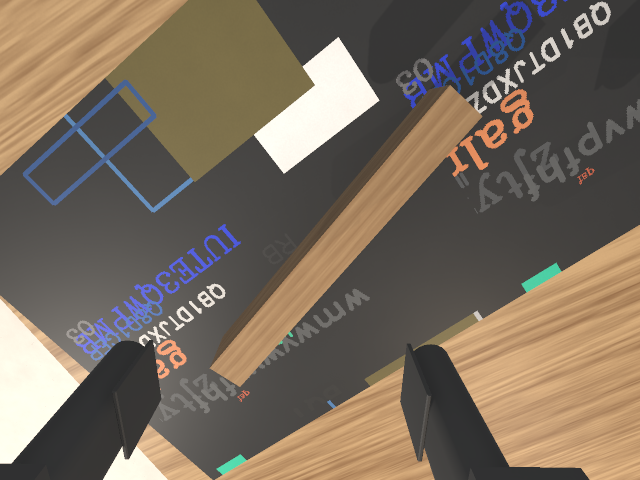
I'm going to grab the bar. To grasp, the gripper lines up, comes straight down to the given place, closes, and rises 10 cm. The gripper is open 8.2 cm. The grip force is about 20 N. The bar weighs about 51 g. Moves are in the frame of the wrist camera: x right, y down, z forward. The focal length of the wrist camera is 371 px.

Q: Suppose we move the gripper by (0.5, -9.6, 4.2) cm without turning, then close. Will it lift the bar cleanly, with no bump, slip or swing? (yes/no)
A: no

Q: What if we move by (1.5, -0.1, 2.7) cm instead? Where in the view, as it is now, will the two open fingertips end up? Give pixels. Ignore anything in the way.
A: (224, 343) and (425, 346)

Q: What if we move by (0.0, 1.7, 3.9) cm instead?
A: (196, 376) and (383, 379)
